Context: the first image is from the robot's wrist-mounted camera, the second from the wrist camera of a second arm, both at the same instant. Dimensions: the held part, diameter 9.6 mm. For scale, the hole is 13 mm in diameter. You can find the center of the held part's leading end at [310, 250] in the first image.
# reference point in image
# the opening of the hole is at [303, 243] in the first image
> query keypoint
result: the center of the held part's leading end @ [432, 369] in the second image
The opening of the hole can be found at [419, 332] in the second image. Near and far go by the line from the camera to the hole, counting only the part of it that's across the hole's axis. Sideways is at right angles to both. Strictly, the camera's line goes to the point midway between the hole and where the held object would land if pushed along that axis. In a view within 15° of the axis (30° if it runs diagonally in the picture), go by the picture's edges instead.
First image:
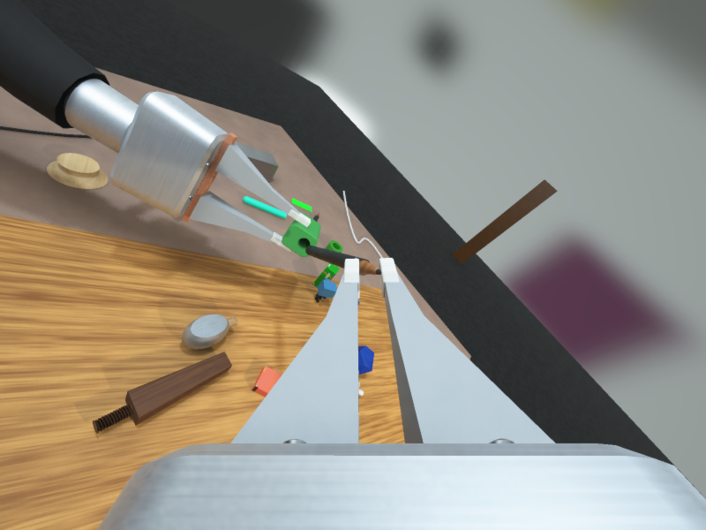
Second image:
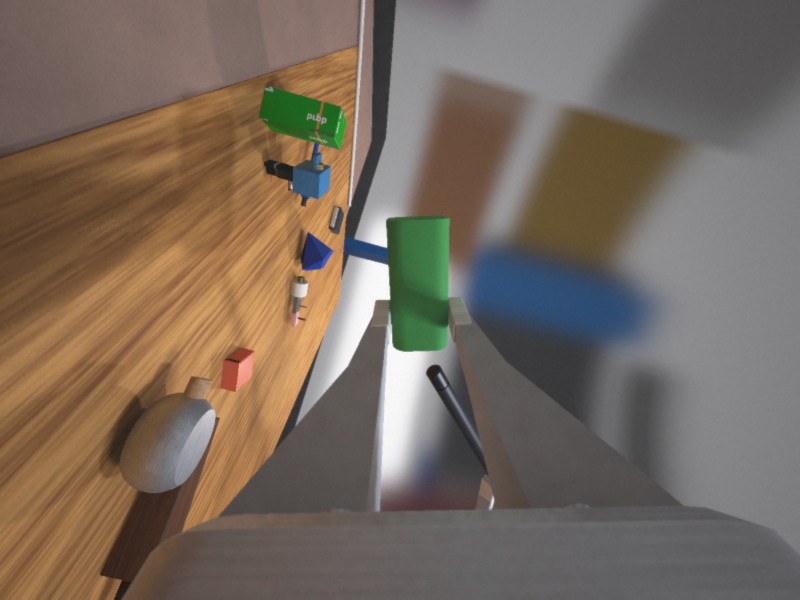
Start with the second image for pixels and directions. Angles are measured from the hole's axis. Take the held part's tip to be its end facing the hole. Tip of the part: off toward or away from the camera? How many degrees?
Toward, 12°
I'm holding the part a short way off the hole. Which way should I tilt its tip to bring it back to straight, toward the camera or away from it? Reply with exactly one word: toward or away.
away
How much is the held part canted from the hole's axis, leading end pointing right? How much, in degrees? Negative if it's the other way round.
-23
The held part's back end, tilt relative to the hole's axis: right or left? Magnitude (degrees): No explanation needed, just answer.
right, 23°
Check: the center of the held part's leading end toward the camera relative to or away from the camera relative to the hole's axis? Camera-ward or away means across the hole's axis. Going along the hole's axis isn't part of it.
away
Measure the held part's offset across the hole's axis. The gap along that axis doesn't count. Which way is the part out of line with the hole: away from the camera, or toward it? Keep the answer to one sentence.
It is out of line away from the camera.
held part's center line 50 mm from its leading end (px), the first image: [327, 255]
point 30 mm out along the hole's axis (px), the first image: [300, 253]
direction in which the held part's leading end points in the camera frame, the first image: [-0.43, -0.14, 0.89]
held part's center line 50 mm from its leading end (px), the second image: [463, 421]
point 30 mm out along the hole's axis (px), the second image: [420, 380]
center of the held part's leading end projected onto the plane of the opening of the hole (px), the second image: [432, 327]
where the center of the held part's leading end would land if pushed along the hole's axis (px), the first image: [312, 241]
